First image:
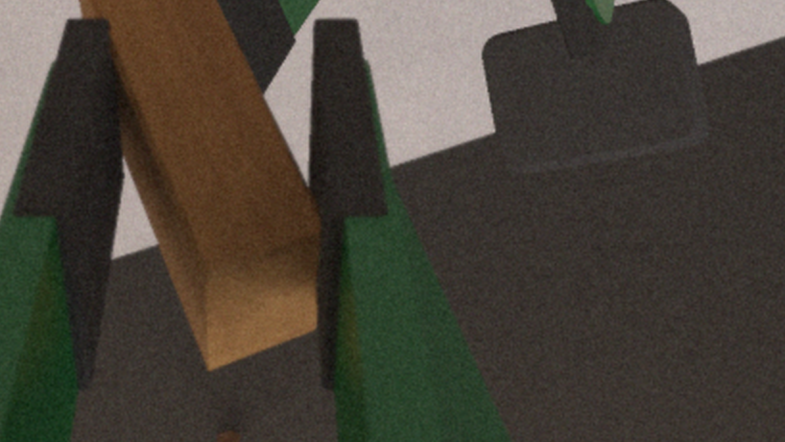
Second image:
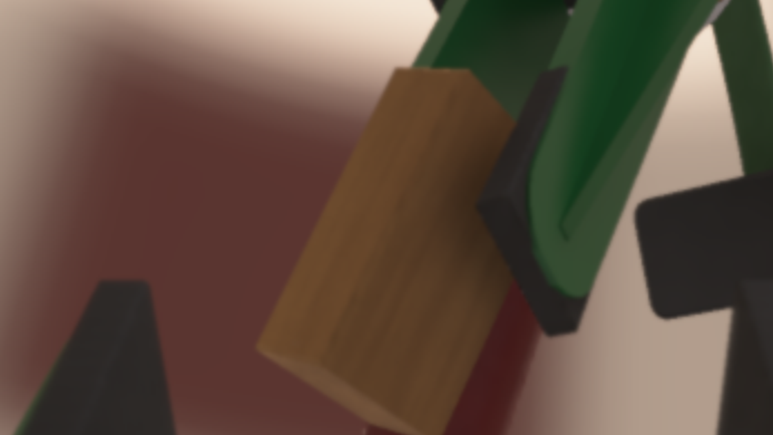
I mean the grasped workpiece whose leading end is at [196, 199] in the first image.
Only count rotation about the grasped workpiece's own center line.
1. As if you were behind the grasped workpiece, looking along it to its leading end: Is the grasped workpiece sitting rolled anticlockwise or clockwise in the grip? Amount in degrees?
Anticlockwise, 22°

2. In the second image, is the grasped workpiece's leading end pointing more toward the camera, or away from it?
Toward
